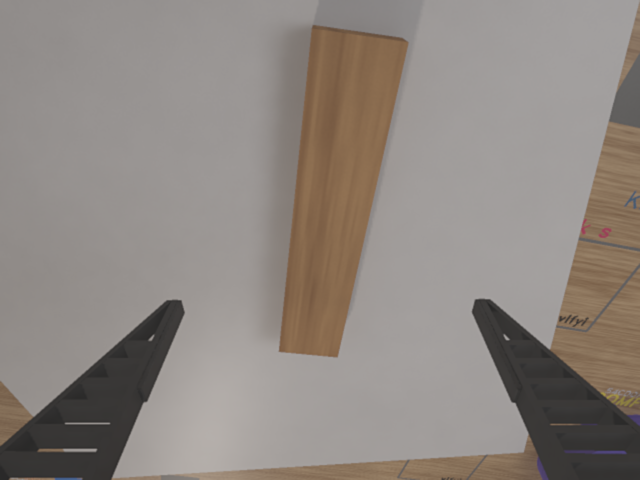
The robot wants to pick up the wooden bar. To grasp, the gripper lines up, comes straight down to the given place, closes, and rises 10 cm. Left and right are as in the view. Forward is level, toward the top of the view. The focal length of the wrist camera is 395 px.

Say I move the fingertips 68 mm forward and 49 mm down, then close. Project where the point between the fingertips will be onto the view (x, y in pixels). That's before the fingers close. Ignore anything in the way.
(330, 43)

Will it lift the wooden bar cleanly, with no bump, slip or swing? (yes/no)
yes

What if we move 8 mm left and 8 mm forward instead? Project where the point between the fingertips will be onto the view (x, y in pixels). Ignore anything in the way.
(301, 285)

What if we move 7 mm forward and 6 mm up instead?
(327, 301)

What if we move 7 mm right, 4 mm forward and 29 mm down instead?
(344, 243)
